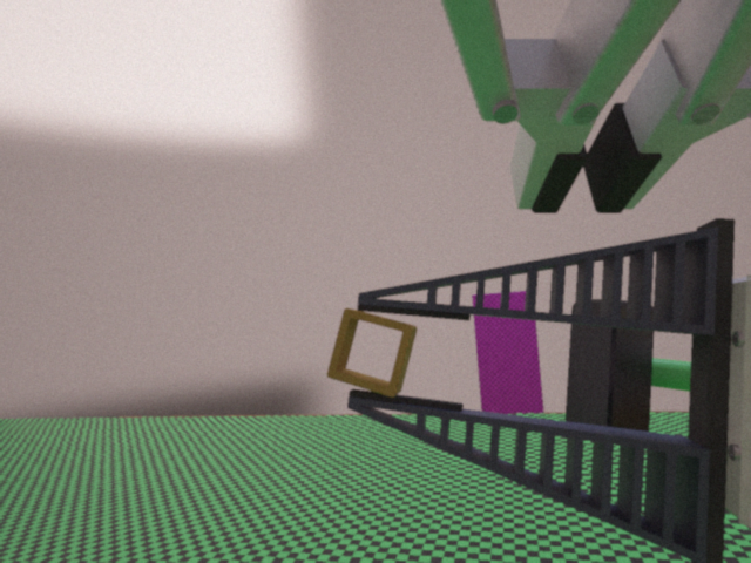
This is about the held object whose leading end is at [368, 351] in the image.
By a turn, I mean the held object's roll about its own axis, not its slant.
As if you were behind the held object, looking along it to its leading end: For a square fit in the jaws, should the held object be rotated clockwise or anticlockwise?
clockwise

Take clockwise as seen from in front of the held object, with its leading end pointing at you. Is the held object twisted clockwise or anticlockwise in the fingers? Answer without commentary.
clockwise

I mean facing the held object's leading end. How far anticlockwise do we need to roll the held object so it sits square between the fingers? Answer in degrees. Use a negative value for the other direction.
9
